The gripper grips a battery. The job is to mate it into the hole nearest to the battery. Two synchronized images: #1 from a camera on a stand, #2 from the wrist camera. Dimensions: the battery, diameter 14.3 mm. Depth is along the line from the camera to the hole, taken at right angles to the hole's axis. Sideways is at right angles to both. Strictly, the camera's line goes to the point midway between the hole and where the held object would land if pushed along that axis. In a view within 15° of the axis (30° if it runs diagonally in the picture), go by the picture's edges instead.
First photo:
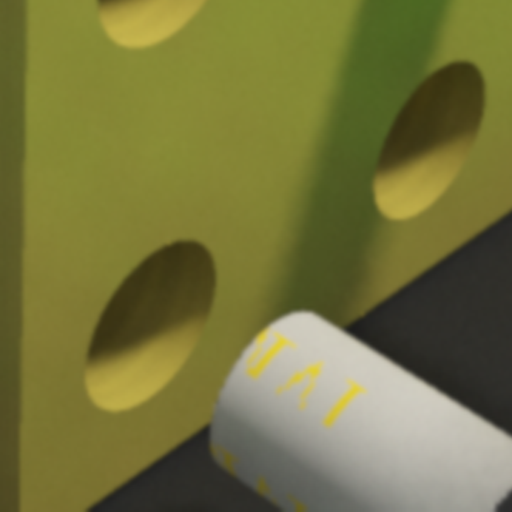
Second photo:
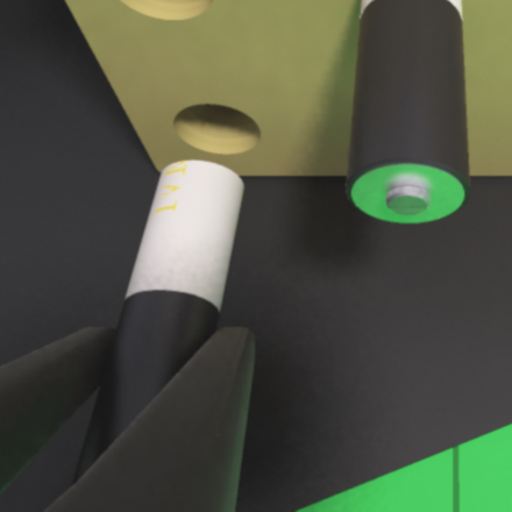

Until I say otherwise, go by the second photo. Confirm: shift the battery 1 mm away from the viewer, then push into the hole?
Yes. It's already straight, so go ahead.
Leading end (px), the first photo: (265, 388)
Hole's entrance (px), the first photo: (151, 325)
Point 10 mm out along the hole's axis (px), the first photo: (245, 388)
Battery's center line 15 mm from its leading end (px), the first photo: (421, 491)
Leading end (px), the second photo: (203, 181)
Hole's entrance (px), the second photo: (217, 130)
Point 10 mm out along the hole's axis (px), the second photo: (206, 175)
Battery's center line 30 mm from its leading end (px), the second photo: (161, 354)
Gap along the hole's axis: 12 mm
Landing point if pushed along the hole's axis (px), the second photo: (216, 126)
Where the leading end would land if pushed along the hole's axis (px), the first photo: (152, 313)
